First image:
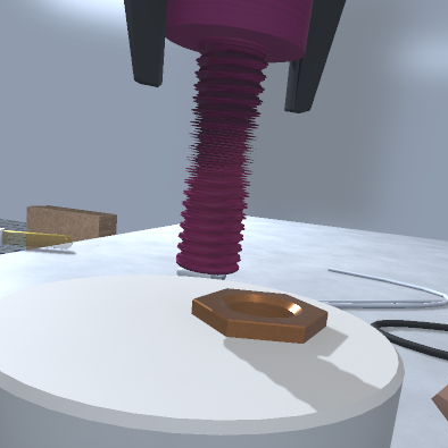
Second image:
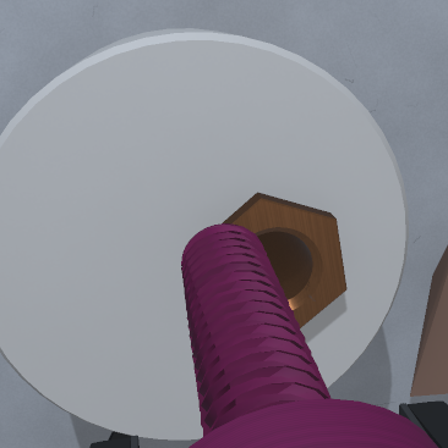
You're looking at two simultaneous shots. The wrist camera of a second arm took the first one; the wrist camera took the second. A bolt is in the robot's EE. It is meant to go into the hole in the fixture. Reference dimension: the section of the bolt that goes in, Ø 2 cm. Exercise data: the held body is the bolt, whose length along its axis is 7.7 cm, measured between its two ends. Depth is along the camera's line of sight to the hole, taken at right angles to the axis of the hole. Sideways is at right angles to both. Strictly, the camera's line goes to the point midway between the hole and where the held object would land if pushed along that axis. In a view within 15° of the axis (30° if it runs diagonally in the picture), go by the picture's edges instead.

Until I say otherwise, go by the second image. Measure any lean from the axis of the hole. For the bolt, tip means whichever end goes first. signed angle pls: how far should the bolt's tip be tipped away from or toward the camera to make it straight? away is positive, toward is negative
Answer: +4°
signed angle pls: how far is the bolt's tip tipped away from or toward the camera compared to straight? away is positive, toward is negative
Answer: -4°
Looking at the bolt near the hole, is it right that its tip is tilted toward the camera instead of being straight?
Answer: Yes
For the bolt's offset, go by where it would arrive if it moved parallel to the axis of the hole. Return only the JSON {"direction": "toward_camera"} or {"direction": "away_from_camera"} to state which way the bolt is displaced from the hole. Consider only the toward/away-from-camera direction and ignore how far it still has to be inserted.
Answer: {"direction": "toward_camera"}
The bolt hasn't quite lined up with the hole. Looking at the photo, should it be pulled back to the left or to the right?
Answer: It should be pulled back to the right.
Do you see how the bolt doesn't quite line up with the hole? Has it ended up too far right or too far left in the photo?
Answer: It's ended up too far left.
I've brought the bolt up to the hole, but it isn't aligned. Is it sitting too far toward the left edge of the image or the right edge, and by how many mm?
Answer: The left edge, 10.7 mm
